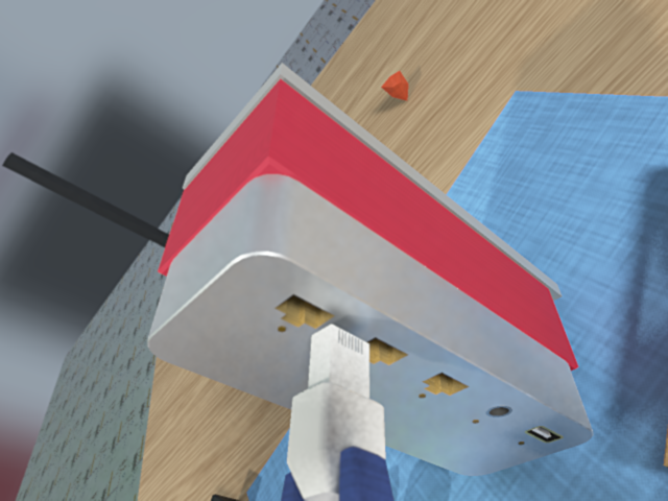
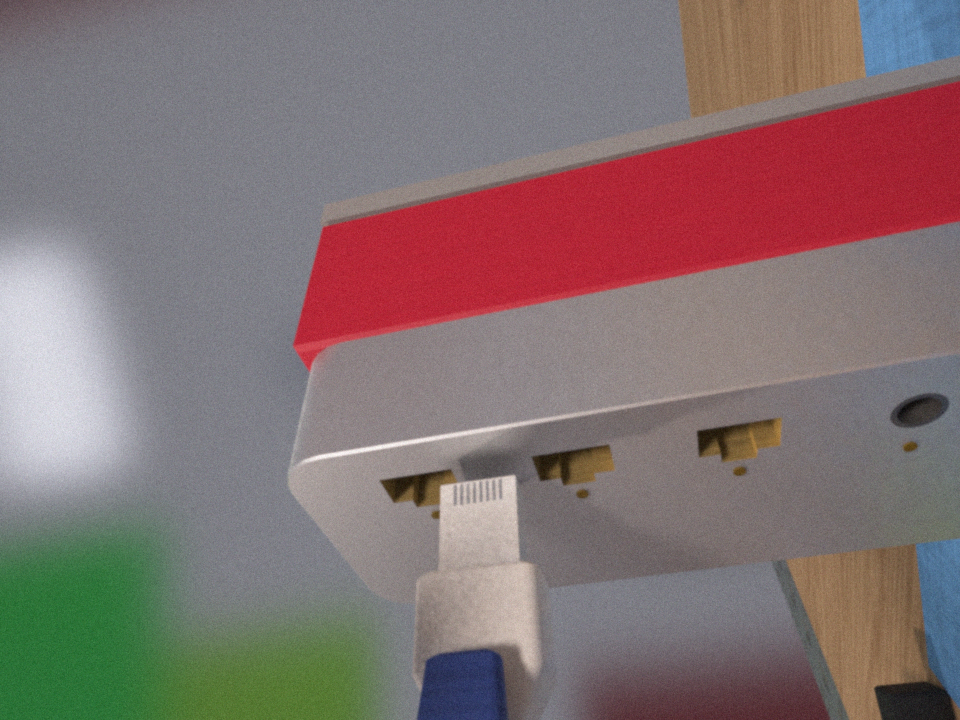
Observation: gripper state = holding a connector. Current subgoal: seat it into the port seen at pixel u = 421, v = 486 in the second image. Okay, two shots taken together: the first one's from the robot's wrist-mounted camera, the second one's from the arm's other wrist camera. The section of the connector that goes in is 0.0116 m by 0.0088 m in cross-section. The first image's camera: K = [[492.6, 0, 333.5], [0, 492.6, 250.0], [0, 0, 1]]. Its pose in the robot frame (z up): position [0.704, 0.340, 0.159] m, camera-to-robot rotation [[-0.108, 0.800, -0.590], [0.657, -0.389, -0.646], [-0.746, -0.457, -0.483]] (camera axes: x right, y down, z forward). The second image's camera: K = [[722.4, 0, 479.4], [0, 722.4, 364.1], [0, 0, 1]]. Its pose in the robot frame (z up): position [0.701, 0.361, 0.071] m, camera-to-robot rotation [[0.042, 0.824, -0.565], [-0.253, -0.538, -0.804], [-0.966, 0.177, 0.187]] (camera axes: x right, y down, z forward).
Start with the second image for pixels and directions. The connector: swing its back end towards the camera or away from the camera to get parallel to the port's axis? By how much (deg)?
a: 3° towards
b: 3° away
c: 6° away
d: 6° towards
a
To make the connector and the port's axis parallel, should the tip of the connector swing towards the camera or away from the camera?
Away
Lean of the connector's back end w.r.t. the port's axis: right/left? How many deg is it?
1° right
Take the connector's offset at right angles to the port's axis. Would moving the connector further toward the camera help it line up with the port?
No
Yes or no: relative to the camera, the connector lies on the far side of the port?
No
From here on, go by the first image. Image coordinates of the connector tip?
(340, 338)
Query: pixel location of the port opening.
(305, 312)
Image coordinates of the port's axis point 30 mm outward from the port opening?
(298, 446)
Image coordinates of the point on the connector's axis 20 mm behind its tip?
(338, 424)
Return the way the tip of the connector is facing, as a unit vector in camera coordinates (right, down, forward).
[0.03, -0.75, 0.66]
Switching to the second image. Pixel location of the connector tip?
(482, 490)
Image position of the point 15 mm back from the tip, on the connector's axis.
(484, 582)
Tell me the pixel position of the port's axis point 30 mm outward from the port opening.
(408, 678)
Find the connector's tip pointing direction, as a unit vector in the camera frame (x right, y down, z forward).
[-0.01, -0.76, 0.65]
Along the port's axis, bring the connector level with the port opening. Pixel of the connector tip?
(482, 475)
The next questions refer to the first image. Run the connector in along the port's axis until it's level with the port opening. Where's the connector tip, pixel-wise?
(340, 328)
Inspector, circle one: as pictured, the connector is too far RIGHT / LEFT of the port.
Right
